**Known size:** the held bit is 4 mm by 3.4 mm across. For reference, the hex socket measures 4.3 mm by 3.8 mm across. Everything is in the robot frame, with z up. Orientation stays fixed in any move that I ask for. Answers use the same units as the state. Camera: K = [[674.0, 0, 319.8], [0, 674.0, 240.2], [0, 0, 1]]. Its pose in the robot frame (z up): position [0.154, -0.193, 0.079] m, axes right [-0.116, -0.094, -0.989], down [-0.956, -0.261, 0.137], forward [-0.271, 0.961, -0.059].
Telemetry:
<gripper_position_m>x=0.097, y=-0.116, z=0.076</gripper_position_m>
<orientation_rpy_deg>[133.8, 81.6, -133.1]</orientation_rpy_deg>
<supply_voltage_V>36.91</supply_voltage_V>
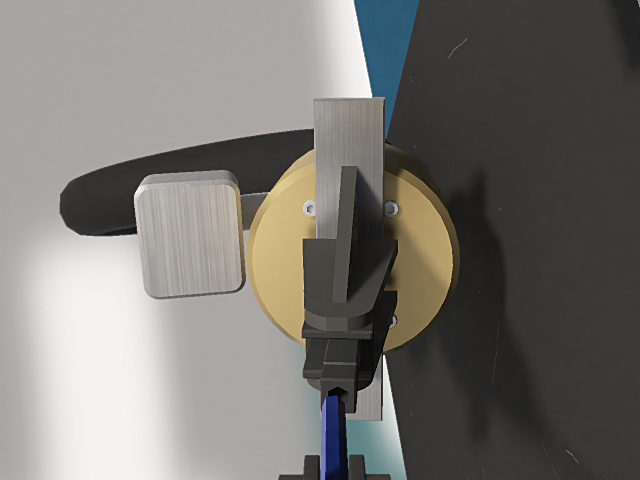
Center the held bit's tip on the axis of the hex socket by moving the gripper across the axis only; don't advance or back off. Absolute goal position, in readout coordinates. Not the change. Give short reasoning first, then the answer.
Now at x=0.097, y=-0.116, z=0.076
Move by x=-0.003, y=0.000, z=0.000
x: 0.097 - 0.003 = 0.094
y: -0.116 + 0.000 = -0.116
z: 0.076 + 0.000 = 0.076
Final answer: x=0.094, y=-0.116, z=0.076
